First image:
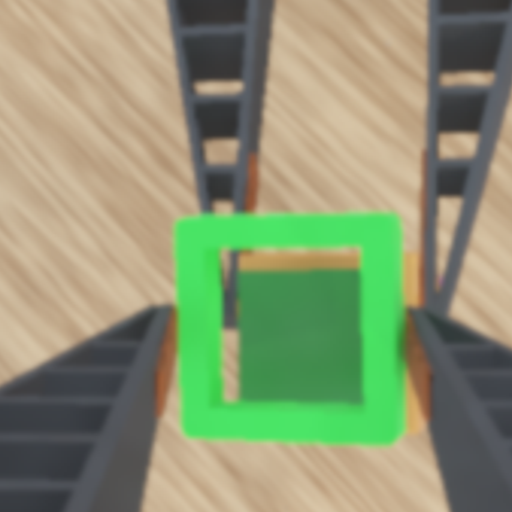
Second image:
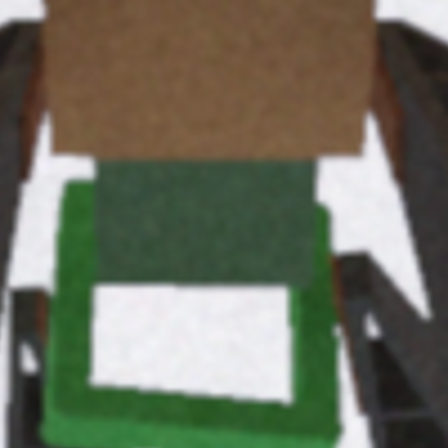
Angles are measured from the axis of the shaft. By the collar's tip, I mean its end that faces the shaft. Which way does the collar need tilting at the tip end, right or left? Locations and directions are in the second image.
Left
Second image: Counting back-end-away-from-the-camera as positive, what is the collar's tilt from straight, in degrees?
7.6 degrees
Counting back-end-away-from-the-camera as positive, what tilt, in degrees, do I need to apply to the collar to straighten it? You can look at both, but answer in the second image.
-7.6 degrees
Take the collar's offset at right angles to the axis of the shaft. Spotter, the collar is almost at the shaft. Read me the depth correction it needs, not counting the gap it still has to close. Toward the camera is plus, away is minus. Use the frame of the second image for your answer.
-2.3 mm
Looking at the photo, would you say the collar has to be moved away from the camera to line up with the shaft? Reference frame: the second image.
Yes
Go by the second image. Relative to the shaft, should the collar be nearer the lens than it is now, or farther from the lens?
Farther
